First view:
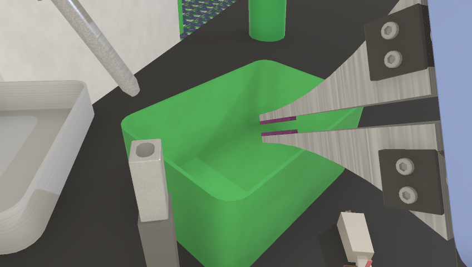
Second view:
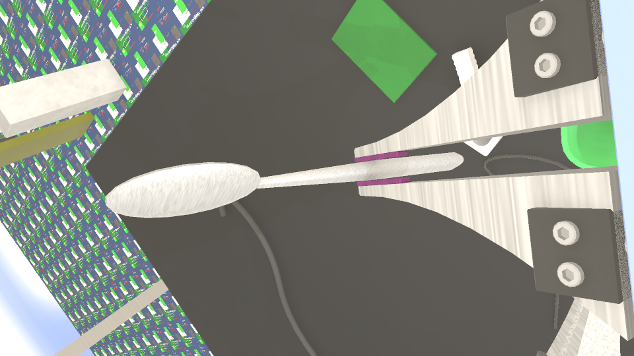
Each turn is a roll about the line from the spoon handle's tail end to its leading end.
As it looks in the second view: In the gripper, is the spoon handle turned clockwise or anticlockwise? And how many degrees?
27.0° anticlockwise
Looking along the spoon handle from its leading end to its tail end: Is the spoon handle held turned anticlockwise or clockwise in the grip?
Clockwise
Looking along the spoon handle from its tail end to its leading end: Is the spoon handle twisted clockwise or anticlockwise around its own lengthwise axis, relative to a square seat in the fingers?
Anticlockwise
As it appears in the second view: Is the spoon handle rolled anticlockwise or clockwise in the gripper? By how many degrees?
27.0° anticlockwise
